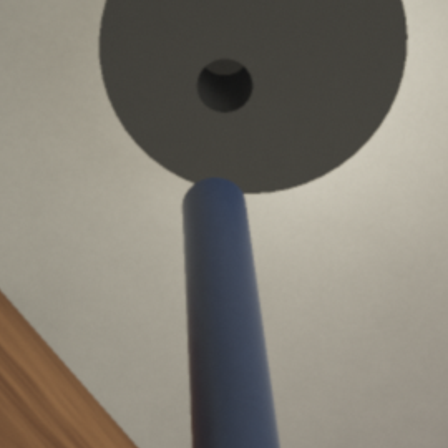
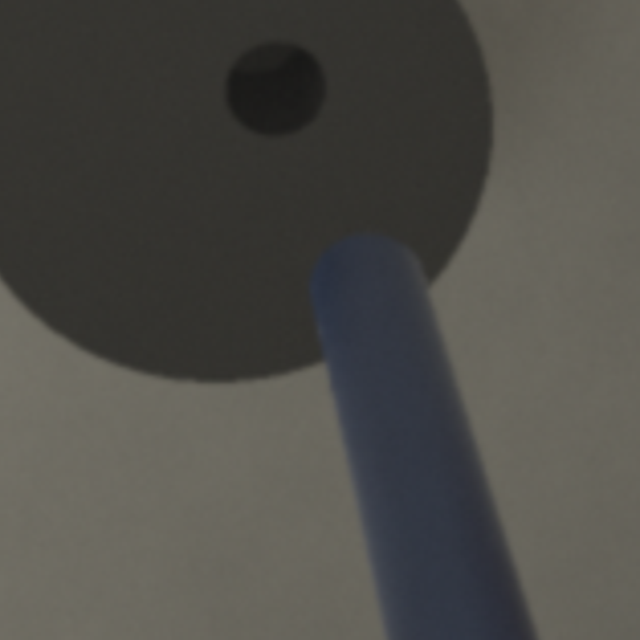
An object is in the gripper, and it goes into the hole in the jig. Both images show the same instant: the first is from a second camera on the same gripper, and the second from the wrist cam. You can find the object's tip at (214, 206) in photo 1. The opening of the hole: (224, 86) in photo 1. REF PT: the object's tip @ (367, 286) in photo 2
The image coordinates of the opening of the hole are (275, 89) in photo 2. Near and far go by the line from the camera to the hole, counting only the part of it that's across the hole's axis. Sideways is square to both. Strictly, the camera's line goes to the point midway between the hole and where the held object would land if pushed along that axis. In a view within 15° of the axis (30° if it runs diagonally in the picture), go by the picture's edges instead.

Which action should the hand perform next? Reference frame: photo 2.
Swing the object's rear end 3° right, pivoting on its tip. Move the object 1.3 mm left. Then push it straight in.
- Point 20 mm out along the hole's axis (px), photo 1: (225, 151)
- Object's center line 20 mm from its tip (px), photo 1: (223, 306)
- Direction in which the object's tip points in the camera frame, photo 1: [-0.05, -0.63, 0.77]
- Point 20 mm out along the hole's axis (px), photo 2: (314, 197)
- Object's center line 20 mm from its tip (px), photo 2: (410, 446)
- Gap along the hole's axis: 33.8 mm
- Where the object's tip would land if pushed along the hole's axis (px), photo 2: (294, 89)
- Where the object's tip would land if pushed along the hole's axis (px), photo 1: (214, 86)

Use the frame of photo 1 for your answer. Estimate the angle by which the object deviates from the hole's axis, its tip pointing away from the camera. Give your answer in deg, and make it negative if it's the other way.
0

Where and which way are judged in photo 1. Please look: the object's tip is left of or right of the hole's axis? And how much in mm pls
1.4 mm left

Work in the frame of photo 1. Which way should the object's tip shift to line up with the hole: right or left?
Right
